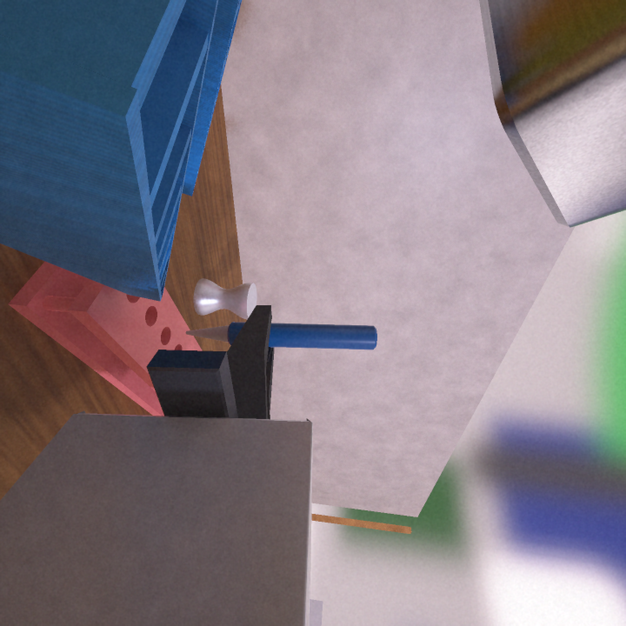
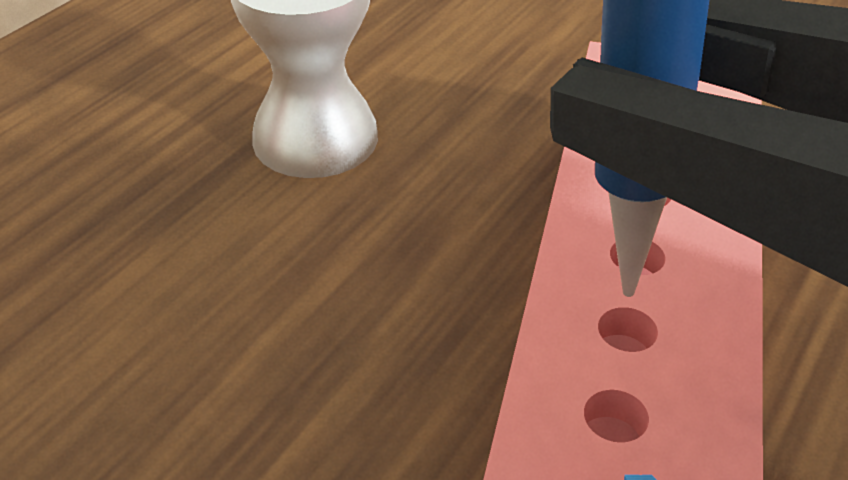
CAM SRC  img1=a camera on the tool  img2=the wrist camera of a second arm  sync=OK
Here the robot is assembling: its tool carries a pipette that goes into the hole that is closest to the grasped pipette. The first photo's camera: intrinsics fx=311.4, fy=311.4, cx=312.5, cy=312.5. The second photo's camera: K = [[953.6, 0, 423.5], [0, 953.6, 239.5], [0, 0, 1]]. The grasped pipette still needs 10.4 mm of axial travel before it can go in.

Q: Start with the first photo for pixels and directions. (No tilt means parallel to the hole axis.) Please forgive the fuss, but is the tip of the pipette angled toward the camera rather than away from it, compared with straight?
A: Yes

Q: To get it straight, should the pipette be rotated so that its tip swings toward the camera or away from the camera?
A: Away from the camera

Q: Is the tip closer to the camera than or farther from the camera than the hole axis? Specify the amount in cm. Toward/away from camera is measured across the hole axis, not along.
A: closer, 0.21 cm

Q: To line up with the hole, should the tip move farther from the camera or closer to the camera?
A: farther

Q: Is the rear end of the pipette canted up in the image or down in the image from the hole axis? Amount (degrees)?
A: up, 4°

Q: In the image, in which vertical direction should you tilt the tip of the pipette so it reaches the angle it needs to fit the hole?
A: Up
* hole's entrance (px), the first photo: (165, 335)
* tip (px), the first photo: (186, 332)
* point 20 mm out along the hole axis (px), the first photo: (208, 340)
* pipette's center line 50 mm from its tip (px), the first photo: (296, 335)
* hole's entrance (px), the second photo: (627, 329)
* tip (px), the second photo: (628, 292)
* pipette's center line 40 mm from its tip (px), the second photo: (652, 33)
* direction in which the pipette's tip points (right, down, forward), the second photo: [0.08, 0.74, 0.67]
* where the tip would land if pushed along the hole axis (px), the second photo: (618, 342)
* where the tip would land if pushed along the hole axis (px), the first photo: (164, 330)
